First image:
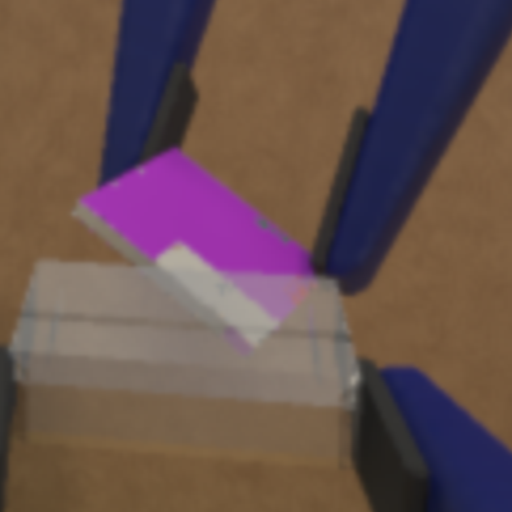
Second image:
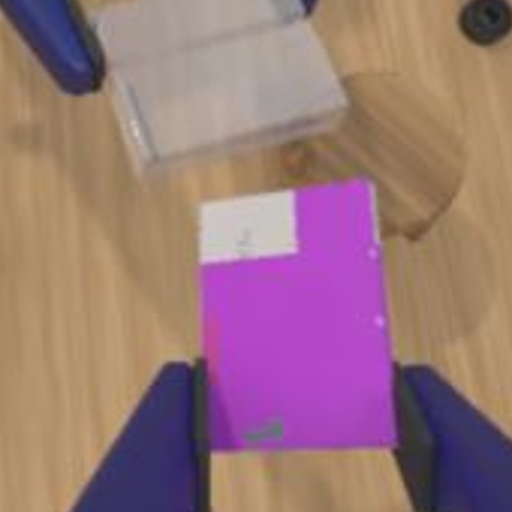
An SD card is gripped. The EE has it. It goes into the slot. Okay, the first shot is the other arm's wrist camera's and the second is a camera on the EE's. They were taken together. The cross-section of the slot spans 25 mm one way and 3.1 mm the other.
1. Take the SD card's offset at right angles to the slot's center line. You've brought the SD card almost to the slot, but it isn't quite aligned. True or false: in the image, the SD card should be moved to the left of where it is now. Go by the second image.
True
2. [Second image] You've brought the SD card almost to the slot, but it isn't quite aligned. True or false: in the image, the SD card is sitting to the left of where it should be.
False
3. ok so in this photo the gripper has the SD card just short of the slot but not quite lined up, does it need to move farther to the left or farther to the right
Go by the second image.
farther to the left
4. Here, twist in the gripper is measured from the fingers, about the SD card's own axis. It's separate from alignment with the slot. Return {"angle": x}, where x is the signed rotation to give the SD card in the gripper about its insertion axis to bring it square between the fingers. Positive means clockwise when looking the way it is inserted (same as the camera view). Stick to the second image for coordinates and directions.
{"angle": 24}
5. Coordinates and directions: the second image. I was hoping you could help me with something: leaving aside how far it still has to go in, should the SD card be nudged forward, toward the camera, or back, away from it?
forward
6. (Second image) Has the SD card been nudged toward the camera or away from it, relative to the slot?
Away from it
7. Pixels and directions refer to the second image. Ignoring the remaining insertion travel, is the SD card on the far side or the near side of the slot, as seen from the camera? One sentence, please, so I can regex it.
It is on the far side.
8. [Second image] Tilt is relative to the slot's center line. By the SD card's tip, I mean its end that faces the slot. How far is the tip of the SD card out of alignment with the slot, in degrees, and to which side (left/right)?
19 degrees, right
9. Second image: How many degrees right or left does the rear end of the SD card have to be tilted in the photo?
19° right.
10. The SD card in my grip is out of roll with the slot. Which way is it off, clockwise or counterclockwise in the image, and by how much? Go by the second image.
Counterclockwise, by 32°.
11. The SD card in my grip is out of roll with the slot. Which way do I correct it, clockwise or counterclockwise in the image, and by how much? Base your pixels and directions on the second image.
Clockwise, by 32°.
